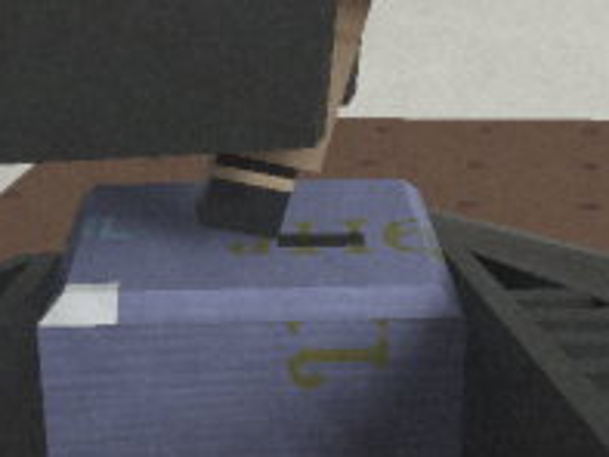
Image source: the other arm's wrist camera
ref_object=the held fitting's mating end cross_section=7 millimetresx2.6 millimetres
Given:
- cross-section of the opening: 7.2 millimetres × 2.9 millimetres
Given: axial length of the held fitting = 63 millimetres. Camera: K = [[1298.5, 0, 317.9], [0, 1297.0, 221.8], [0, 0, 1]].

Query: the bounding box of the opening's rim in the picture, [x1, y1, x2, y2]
[277, 232, 363, 246]

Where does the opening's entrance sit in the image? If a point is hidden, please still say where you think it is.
(320, 239)

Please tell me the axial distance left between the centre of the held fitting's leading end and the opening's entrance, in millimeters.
1.6

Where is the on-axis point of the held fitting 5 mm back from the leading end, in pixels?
(250, 173)

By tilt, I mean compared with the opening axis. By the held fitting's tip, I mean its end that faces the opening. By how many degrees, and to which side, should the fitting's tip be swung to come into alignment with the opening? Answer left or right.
16 degrees, right

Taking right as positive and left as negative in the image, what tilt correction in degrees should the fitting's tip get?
16°

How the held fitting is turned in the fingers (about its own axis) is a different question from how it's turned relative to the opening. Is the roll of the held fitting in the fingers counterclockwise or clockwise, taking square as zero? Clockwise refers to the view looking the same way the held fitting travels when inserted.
Counterclockwise

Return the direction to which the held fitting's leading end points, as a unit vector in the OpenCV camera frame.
[-0.28, 0.89, 0.36]

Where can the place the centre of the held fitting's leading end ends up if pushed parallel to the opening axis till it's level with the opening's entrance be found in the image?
(235, 243)

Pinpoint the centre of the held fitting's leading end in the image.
(235, 226)

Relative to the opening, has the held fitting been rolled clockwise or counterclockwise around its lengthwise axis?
Counterclockwise
